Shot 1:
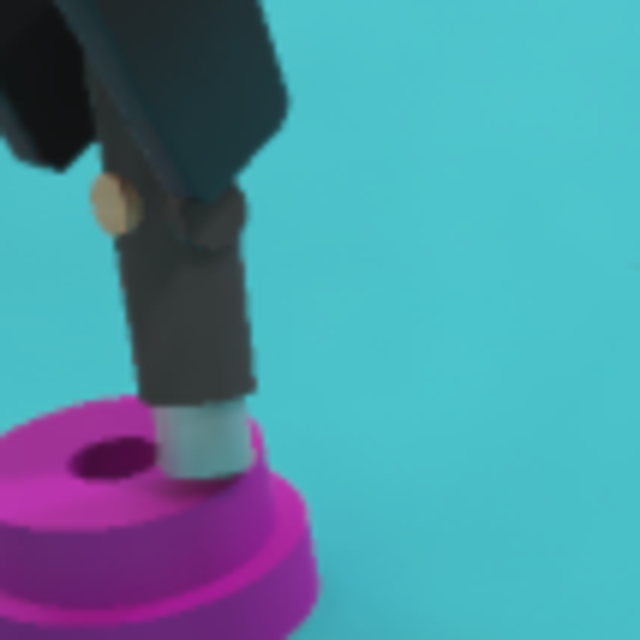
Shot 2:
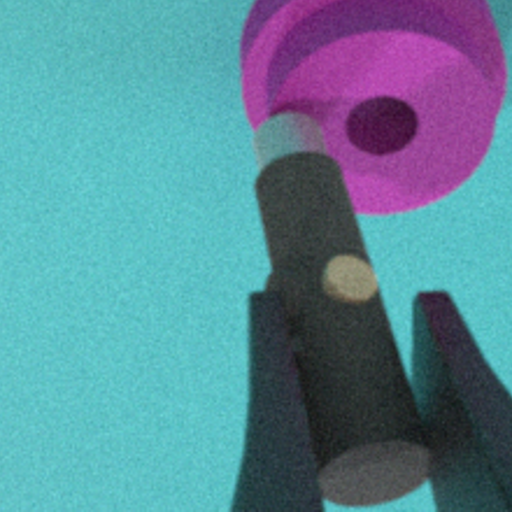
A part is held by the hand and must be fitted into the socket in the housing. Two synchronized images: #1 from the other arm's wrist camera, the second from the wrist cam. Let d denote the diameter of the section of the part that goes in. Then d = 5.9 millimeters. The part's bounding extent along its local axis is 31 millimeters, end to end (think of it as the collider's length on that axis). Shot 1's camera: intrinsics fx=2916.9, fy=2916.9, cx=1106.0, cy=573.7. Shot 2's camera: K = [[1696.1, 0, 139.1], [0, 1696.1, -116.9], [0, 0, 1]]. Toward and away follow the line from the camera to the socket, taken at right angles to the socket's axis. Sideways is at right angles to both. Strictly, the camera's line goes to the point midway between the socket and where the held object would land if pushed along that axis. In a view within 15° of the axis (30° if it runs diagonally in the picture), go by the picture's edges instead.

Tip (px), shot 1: (208, 468)
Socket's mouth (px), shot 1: (115, 459)
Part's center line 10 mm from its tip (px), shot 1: (188, 316)
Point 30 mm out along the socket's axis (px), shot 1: (22, 26)
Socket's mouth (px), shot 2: (381, 125)
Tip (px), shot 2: (286, 135)
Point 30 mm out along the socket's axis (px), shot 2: (431, 387)
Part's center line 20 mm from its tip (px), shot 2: (339, 337)
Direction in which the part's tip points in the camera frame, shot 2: [-0.13, -0.65, 0.75]
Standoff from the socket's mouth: 1.1 mm
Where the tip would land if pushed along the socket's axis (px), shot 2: (285, 127)
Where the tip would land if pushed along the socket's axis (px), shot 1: (211, 483)
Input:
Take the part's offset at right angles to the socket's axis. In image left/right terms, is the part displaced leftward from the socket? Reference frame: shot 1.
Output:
No
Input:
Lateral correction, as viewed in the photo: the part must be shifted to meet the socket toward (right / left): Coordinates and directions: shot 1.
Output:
Left
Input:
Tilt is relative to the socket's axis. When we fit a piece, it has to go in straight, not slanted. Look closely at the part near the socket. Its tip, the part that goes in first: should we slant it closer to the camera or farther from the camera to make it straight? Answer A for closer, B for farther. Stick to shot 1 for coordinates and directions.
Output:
B
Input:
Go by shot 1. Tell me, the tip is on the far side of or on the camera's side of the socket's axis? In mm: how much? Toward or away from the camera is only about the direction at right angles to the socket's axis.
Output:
5.9 mm to the camera's side
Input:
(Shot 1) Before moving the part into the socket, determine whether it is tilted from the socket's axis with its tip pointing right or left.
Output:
Left
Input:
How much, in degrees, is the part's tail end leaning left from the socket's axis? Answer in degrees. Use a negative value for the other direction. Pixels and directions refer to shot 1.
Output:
-4
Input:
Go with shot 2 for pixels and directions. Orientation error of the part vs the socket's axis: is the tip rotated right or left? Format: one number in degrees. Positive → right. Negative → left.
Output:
-6
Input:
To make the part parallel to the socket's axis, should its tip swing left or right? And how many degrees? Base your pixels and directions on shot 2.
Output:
6° right
